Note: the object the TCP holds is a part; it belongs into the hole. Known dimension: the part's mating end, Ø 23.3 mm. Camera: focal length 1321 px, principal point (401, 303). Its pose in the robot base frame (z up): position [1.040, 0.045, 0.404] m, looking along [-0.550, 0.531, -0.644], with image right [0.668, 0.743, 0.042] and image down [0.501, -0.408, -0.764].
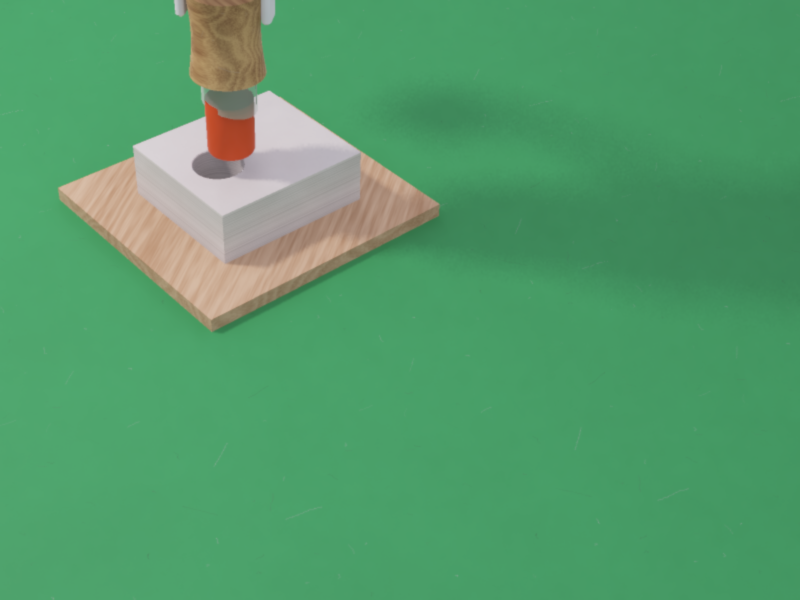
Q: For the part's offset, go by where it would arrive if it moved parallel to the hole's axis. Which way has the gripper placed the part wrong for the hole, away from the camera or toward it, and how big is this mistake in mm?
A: Toward the camera, 1.5 mm.

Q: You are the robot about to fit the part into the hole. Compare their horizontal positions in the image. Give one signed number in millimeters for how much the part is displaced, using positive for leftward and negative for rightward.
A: -6.8 mm

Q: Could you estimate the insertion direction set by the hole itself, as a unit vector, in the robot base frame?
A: [0.00, 0.00, -1.00]

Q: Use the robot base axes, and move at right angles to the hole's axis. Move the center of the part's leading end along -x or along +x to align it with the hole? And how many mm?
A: 5.1 mm -x

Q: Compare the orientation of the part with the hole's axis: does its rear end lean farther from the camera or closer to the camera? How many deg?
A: 0°

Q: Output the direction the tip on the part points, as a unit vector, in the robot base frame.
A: [0.01, -0.01, -1.00]

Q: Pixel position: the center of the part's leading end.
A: (231, 148)

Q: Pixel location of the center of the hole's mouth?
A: (218, 163)

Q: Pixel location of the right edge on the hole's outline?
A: (244, 162)

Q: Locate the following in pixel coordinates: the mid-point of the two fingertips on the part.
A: (225, 15)

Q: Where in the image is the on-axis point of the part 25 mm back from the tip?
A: (229, 103)

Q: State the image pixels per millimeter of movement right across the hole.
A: 2.1

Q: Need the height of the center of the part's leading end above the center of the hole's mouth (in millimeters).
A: 9.8

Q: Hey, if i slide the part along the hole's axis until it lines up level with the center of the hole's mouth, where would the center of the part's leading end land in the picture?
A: (232, 165)

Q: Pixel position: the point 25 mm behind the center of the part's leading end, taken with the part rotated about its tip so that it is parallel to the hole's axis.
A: (229, 103)

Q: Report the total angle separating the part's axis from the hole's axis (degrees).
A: 0
